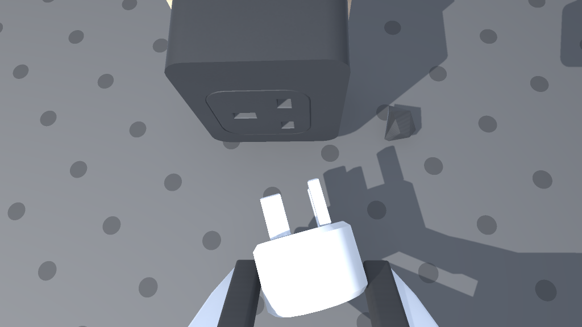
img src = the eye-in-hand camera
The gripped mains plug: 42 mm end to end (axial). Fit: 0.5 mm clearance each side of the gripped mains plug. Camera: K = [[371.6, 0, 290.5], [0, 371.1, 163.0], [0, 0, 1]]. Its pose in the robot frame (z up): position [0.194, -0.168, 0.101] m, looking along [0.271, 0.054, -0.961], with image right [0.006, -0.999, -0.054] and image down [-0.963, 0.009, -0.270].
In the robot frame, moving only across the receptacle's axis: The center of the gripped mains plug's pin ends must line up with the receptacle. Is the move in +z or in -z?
+z

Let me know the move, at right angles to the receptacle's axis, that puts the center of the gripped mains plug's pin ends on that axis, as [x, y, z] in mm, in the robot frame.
[0.0, 10.9, 2.1]

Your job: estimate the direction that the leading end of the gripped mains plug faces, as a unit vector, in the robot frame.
[0.96, 0.27, 0.08]

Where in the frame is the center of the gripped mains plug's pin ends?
(288, 191)

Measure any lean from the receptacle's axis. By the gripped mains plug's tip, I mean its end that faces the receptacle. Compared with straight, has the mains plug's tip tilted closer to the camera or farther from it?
Closer to the camera.

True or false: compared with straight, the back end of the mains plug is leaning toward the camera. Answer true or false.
false

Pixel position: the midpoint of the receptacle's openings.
(262, 115)

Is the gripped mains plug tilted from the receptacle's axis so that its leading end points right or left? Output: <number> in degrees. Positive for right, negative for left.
-16

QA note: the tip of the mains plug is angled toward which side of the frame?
Left

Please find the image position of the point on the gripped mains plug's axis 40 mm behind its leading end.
(317, 294)

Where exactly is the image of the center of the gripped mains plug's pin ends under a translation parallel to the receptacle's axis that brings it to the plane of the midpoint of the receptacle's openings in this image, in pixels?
(289, 117)
